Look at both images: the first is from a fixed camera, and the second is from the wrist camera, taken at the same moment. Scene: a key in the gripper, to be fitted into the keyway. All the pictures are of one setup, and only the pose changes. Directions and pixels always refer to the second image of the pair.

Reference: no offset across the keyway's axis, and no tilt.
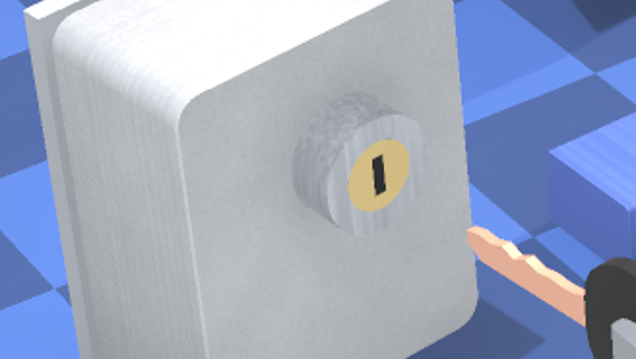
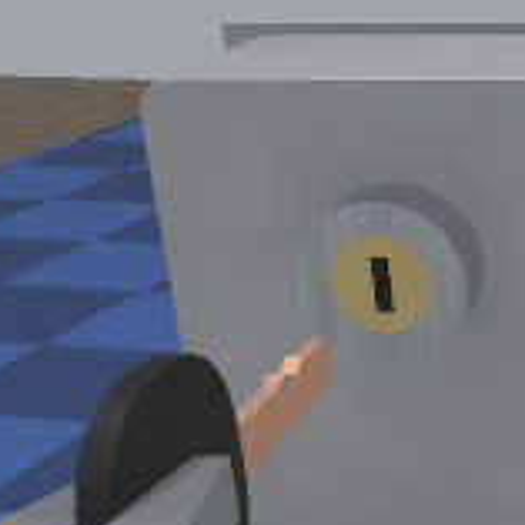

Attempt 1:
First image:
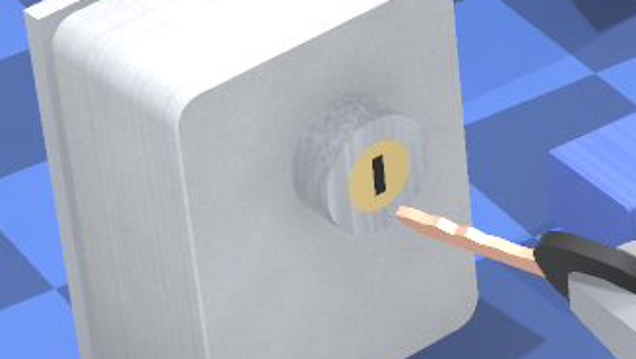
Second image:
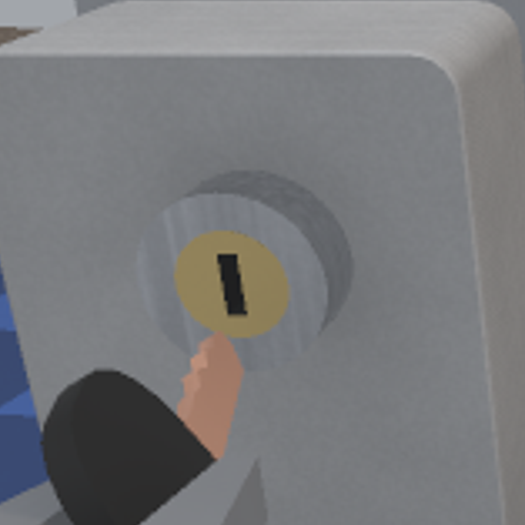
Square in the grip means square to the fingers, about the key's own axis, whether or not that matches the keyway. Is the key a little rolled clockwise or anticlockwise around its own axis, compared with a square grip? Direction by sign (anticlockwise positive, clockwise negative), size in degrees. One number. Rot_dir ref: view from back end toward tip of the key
28
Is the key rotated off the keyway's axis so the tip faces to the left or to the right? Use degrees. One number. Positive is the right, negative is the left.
-15
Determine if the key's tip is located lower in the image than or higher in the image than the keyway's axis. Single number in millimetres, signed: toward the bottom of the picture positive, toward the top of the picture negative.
5
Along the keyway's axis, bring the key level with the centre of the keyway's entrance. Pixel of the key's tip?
(236, 324)

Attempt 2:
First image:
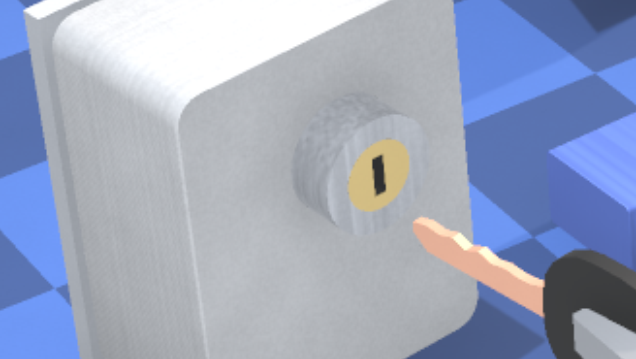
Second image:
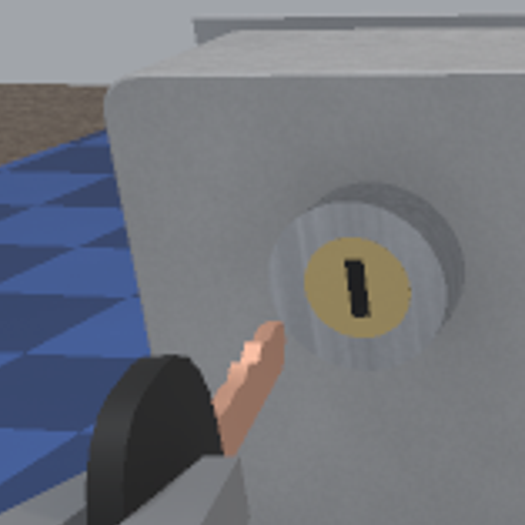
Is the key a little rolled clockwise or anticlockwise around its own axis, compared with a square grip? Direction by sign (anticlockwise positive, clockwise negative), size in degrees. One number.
0
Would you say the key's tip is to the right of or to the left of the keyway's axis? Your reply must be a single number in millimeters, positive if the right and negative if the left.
-5
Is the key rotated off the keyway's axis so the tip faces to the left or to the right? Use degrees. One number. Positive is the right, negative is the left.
-6
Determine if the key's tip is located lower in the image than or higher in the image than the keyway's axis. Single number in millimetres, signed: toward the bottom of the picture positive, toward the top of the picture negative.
0
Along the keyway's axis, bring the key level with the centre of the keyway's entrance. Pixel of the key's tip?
(320, 287)

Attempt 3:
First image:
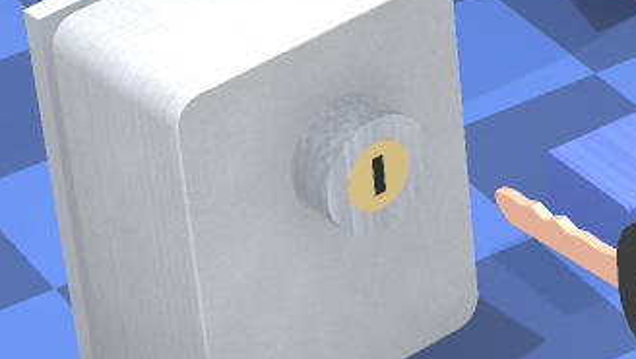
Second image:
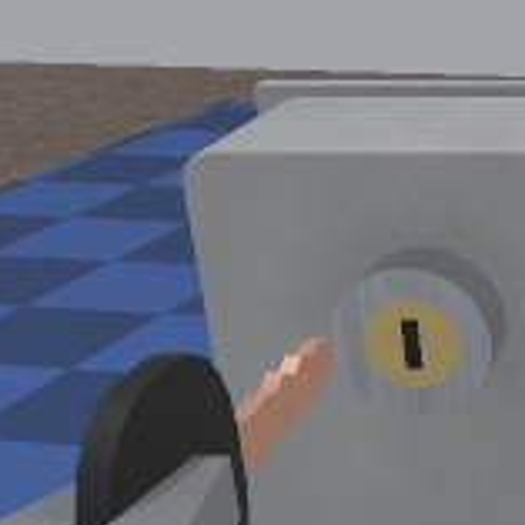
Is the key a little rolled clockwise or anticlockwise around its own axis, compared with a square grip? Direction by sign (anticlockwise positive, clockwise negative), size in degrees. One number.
0
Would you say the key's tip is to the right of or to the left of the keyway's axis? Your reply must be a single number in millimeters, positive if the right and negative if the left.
0
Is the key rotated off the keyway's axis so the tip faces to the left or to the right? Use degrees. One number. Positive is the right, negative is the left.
0
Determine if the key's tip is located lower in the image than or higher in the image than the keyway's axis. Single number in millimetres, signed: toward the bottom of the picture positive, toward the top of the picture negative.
-12
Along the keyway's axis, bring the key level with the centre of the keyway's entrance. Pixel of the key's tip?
(399, 261)
